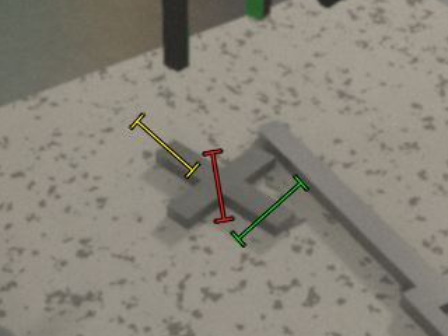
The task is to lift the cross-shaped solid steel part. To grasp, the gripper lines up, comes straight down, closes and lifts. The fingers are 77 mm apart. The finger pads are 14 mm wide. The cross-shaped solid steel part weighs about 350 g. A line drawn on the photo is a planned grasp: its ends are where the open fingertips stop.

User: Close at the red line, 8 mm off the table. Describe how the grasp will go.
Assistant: It's held firmly, and lifts cleanly.
